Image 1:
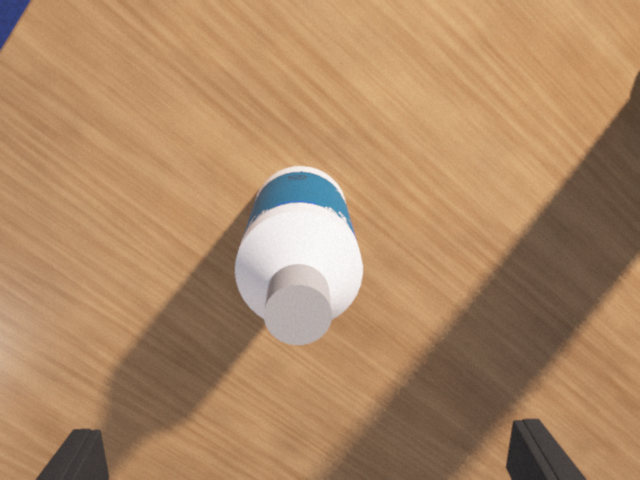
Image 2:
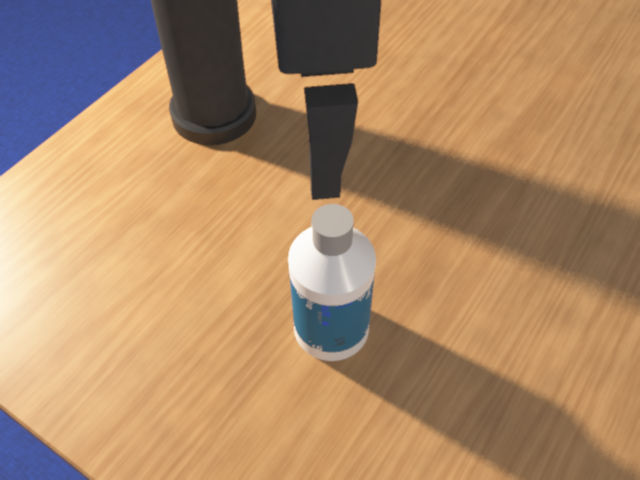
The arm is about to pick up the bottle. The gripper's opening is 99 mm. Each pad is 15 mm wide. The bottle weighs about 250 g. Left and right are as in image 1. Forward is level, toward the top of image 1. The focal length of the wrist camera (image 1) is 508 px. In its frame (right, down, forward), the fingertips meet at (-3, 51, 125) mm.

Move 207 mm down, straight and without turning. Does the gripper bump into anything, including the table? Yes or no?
Yes

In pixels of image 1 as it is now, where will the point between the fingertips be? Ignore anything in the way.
(306, 207)

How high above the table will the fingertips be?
25 mm
